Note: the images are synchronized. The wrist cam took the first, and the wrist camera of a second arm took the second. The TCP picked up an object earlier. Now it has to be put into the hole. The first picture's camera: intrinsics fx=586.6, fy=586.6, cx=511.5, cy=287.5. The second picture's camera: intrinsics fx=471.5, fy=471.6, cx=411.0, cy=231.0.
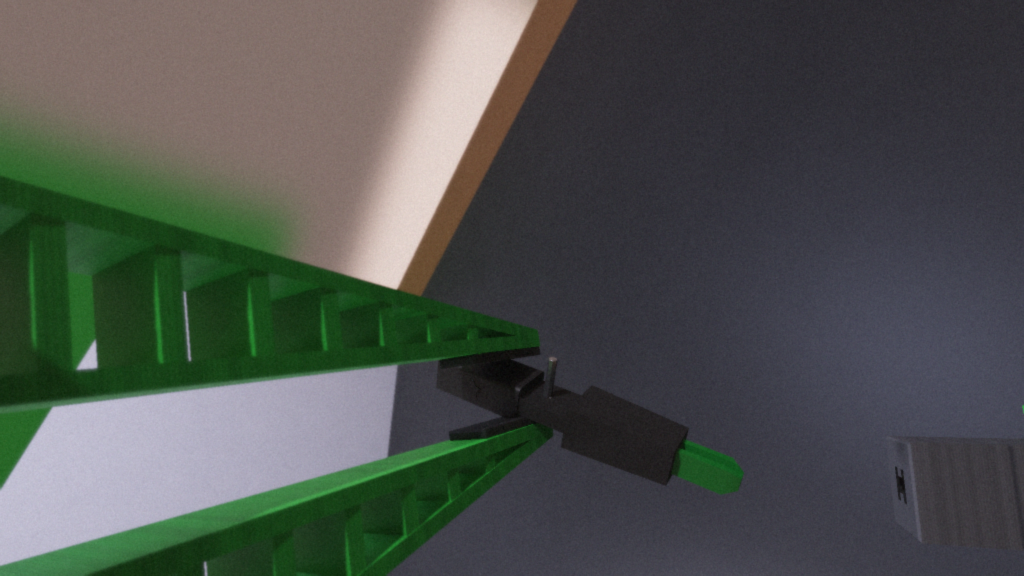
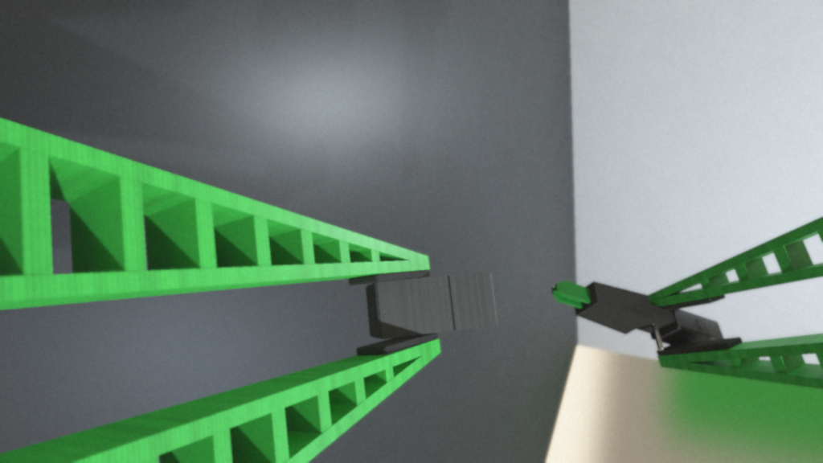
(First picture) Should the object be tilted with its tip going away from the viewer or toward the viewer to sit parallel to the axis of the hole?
away
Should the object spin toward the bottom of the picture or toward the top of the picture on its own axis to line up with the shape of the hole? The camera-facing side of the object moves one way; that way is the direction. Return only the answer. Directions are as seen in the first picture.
up
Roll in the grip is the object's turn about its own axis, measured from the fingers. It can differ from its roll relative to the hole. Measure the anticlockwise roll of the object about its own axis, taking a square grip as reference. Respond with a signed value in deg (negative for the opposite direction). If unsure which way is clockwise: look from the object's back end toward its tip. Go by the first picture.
-17
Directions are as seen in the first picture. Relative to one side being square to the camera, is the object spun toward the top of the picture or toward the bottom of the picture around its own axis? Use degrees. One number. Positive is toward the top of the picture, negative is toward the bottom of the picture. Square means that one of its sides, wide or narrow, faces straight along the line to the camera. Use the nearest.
-33
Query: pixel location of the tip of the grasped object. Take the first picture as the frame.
(741, 481)
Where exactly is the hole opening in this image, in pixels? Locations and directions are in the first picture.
(900, 485)
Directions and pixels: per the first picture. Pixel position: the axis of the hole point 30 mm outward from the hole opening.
(705, 476)
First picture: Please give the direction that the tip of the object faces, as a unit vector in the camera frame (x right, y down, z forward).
[0.85, 0.27, -0.45]
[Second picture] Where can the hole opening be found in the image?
(483, 299)
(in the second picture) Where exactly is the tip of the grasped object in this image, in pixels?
(554, 288)
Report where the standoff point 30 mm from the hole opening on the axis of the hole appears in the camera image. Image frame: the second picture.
(573, 289)
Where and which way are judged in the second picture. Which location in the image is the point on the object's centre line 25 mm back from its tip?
(618, 309)
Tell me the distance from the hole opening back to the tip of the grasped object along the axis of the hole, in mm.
24.1 mm
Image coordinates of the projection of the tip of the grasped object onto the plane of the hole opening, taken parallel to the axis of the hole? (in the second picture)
(481, 296)
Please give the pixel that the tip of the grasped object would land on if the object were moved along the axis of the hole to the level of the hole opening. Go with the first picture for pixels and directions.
(899, 489)
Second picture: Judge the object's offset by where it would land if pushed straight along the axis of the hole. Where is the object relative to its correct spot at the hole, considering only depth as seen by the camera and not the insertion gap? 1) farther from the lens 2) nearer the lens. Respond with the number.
1
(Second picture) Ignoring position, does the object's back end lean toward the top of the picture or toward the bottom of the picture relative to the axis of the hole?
down
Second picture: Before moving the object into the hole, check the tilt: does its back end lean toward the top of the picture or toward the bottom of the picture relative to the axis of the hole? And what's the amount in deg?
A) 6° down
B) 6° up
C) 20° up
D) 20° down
D
